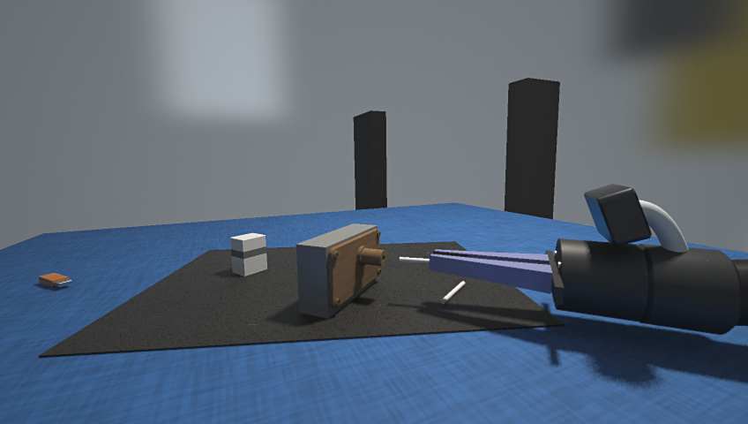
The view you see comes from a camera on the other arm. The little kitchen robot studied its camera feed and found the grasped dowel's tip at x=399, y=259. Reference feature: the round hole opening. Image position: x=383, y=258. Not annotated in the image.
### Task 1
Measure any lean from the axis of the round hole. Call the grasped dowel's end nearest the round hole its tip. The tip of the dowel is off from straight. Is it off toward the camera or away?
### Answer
toward
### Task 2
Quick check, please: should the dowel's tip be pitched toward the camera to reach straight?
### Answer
No
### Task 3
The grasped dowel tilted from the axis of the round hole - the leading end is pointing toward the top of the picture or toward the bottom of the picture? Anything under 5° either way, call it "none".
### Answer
none
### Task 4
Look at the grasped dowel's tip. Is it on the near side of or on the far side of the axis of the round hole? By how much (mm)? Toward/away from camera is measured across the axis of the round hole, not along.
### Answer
Unclear from this view: probably between 1.0 mm to the near side and 10.0 mm to the far side. I'd look again from closer, or from another side.
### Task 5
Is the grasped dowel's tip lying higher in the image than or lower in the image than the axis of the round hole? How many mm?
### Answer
0.6 mm higher
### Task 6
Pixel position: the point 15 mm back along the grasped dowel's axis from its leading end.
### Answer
x=415, y=260
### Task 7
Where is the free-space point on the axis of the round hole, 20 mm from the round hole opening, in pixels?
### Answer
x=402, y=260
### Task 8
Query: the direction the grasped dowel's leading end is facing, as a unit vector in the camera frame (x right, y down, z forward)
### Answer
[-0.97, -0.03, 0.23]
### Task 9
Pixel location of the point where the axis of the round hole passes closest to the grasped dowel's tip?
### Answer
x=398, y=259
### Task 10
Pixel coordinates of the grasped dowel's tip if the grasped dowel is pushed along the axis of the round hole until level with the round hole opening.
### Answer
x=384, y=257
